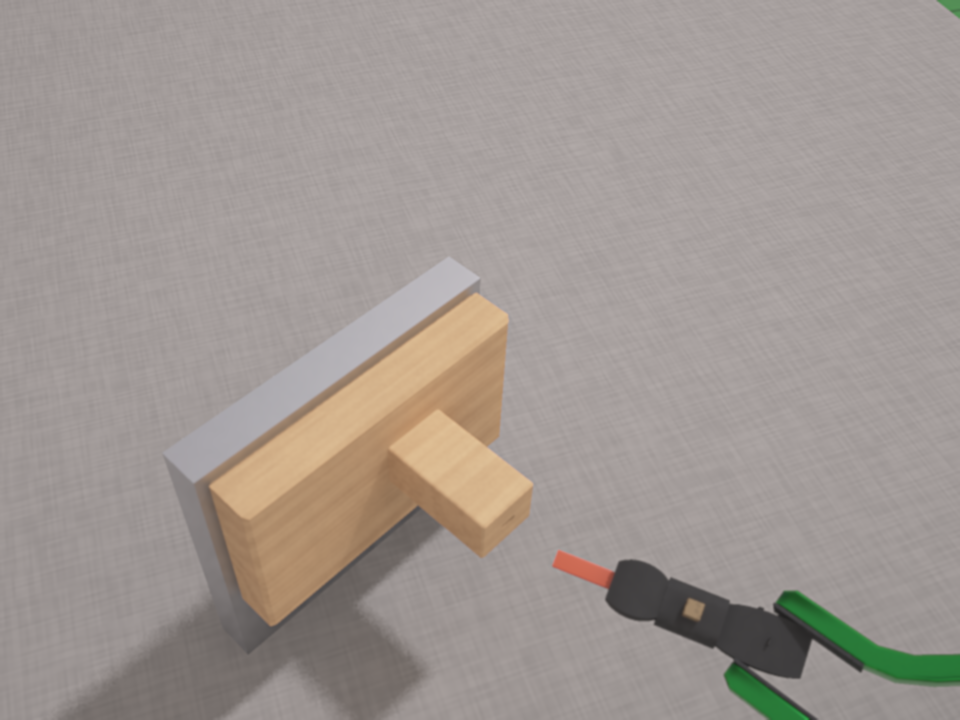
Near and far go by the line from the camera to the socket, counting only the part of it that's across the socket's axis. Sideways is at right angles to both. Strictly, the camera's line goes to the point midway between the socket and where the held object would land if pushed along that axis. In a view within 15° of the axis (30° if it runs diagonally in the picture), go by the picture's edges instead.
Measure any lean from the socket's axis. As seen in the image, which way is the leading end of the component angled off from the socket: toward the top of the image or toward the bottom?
bottom
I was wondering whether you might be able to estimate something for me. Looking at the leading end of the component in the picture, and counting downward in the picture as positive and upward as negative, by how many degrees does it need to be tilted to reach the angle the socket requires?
-17°
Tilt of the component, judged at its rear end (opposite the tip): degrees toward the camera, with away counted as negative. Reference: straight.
-11°
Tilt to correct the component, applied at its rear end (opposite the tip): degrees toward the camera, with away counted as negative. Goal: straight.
11°
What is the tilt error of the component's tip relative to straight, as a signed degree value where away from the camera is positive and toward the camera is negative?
-11°
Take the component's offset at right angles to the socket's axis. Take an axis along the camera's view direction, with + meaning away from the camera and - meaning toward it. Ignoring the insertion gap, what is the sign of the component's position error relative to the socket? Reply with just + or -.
-
